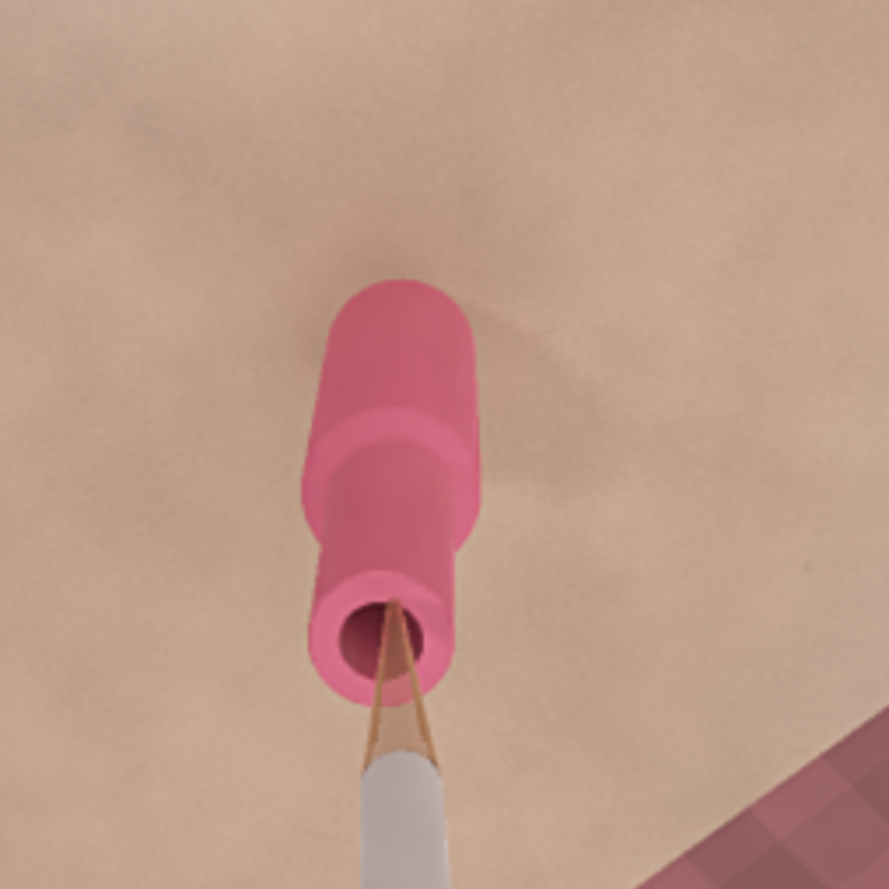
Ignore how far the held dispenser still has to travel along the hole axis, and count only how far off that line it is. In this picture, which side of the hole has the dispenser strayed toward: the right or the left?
It has strayed toward the right.
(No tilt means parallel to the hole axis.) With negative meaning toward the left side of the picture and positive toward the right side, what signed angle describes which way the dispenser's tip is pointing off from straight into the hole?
-2°
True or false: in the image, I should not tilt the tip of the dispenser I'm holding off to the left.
True
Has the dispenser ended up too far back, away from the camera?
No
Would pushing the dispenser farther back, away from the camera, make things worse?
No
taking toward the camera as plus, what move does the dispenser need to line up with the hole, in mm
-4.7 mm
